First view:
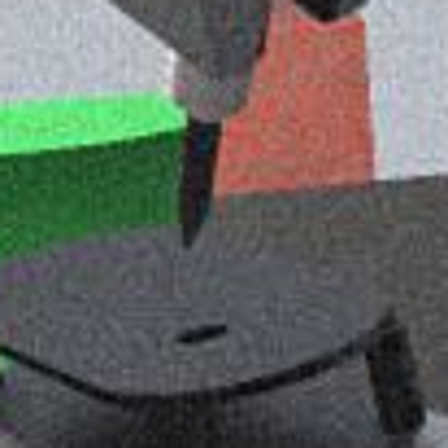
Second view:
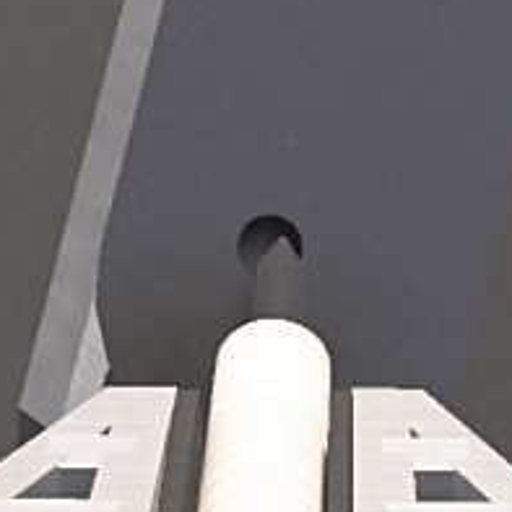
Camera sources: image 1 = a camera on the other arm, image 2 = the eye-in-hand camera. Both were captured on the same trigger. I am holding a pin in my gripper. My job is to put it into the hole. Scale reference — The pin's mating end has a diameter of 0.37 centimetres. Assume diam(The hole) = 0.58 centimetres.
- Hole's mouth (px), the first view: [201, 334]
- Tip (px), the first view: [187, 247]
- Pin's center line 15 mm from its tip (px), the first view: [201, 135]
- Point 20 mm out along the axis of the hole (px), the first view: [154, 151]
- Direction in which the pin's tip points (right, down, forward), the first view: [-0.16, 0.60, 0.78]
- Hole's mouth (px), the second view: [270, 246]
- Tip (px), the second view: [282, 239]
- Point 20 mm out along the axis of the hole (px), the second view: [279, 219]
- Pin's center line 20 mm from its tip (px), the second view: [273, 367]
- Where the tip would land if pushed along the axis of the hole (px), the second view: [278, 251]
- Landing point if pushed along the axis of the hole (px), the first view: [208, 332]

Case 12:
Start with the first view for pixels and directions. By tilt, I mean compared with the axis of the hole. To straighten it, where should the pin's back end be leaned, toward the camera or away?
It should be leaned away from the camera.

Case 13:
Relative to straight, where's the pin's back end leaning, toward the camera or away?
It's leaning toward the camera.

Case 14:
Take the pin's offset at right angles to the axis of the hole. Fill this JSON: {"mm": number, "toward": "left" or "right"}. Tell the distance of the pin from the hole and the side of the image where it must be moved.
{"mm": 0.8, "toward": "left"}

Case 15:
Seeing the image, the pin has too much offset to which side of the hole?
The right

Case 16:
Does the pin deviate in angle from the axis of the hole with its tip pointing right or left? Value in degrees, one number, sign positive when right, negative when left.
-16
